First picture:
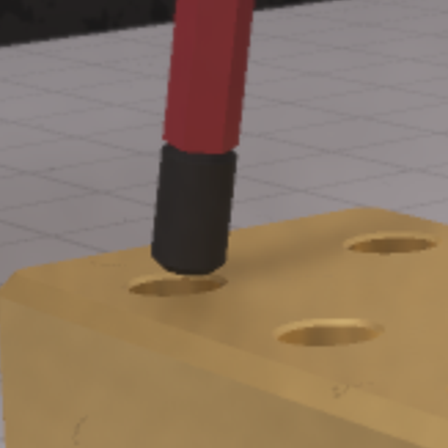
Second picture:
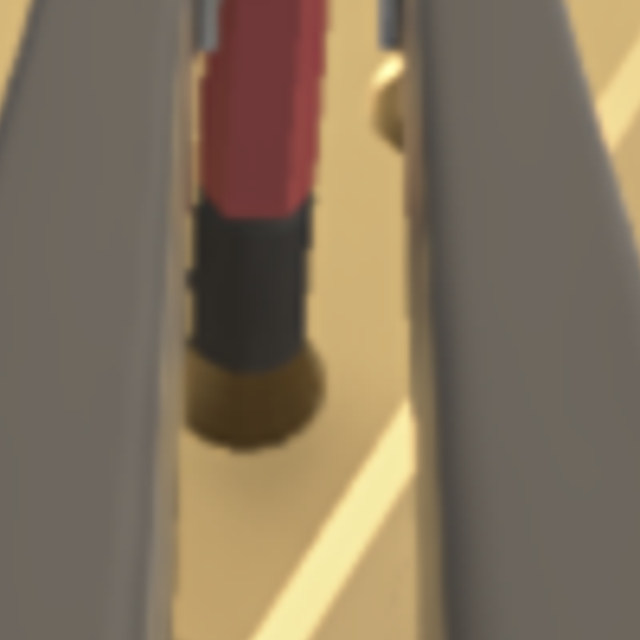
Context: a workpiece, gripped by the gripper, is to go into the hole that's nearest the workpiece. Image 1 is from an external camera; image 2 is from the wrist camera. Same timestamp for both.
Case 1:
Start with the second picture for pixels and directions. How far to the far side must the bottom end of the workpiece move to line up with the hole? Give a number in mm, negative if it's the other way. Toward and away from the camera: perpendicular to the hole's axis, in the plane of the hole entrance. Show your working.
The second picture: lower end at (245, 345), hole at (245, 382)
The first picture: lower end at (187, 266), hole at (175, 283)
Let g be the gap along the axis, d the offset away from the second picture's camera, and s the offset to the right in the second picture
s ≈ 0.1 mm
In the second picture it looks 2.2 mm out along the axis: 0.59 g + 0.81 d = 2.2
In the first picture it looks 1.6 mm out along the axis: 0.97 g - 0.1 d - 0.2 s = 1.6
Solving: g = 1.8 mm, d = 1.4 mm
So: -1.4
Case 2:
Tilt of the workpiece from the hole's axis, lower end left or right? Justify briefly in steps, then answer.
Lower end at (245, 345)
20 mm back along its center line: (262, 75)
If it were straight, that would be at (242, 122)
The difference has a component of 20.3 px right
At about 17.65 px/mm, that's 20.3 / 17.65 = 1.2 mm
Its back end leans asin(1.2 / 20) = 3° that way, so its lower end points left
So: left
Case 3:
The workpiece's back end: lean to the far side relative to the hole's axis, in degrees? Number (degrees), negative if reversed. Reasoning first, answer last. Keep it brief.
If it were straight, the workpiece would be seen about 37° from end-on
It's seen about 48° from end-on
Its back end leans 48 - 37 = 11° to the far side, so its lower end points to the near side
So: 11
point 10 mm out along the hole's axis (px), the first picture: (170, 179)
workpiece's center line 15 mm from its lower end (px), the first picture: (203, 115)
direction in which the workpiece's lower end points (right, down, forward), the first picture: [-0.10, 0.96, 0.25]
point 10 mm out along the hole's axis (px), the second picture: (243, 277)
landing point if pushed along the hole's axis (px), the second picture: (246, 363)
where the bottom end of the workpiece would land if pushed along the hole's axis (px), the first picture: (188, 284)
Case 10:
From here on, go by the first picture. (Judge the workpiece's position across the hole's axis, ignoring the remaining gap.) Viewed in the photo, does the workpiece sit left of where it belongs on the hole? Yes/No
No
